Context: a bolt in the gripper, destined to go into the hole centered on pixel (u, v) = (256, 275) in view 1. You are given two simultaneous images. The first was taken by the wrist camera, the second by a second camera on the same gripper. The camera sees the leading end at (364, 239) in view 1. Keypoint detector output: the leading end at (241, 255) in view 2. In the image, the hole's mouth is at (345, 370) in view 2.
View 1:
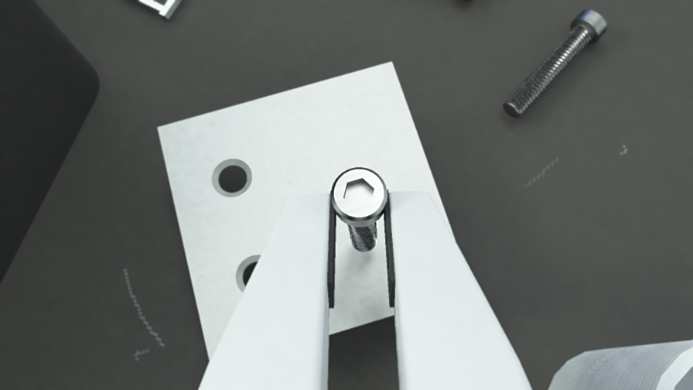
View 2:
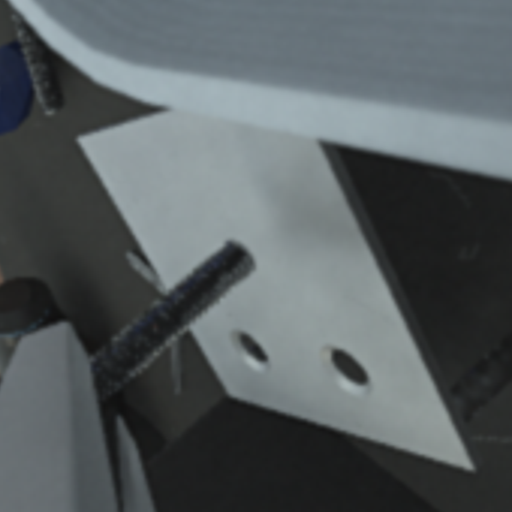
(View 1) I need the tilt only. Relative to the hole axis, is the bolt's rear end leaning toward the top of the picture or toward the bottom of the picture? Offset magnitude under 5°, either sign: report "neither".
neither

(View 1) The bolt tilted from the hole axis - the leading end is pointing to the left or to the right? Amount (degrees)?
Right, 1°

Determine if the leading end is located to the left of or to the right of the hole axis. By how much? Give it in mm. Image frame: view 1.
Right, 25 mm

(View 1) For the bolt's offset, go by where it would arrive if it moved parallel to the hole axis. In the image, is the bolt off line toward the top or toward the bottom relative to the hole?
Toward the top

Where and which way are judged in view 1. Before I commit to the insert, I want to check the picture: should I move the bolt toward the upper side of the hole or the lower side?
Move it toward the lower side in the picture.
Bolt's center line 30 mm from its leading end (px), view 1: (360, 206)
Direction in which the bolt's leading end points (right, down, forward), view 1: [0.05, 0.27, 0.96]
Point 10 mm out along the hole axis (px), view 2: (299, 411)
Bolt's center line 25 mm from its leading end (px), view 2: (111, 367)
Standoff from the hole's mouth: 6 mm
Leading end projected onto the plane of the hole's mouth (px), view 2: (272, 229)
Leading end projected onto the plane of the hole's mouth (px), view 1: (364, 245)
